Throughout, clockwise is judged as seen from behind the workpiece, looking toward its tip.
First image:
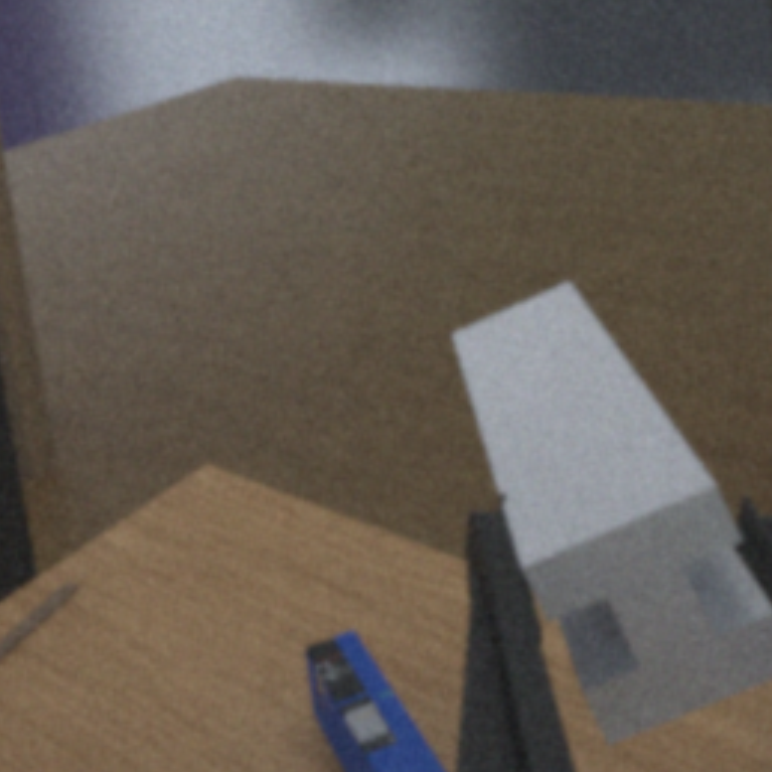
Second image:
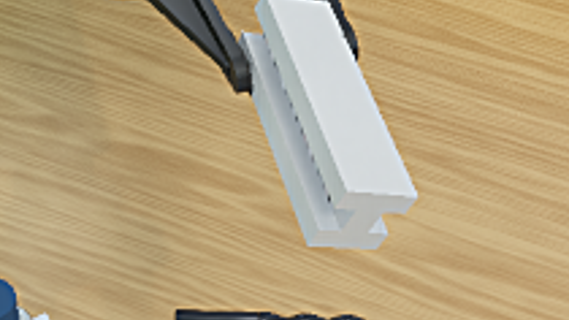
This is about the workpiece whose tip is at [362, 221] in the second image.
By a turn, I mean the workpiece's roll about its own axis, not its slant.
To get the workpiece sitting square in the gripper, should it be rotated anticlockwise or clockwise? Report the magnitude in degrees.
Clockwise, 26°
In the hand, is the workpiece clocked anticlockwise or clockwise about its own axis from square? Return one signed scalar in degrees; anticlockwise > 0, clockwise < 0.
+26
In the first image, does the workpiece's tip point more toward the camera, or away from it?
Away
